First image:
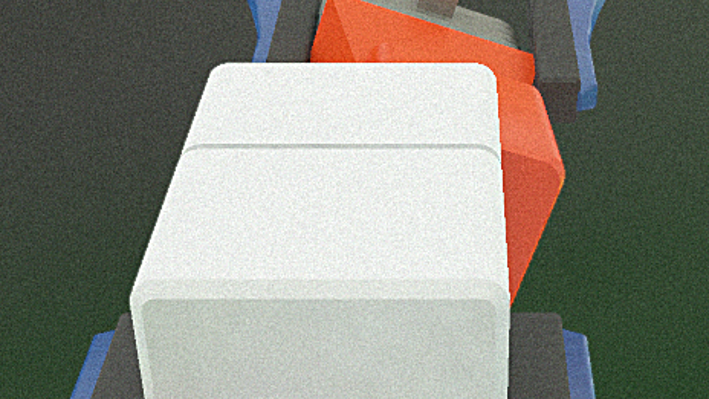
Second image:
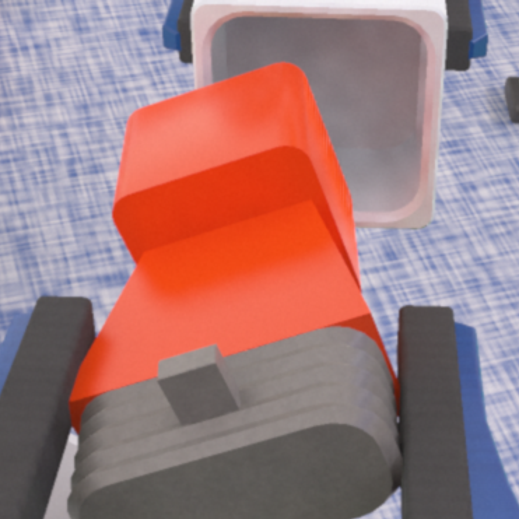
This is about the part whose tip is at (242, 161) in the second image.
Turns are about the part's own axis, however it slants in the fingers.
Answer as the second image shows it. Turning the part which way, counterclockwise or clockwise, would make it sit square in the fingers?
clockwise
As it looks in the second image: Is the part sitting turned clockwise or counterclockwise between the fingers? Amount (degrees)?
counterclockwise, 19.3°
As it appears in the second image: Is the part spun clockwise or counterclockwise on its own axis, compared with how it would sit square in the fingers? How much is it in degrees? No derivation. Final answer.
counterclockwise, 19.3°
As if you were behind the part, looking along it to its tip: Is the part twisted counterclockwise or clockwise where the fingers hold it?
counterclockwise
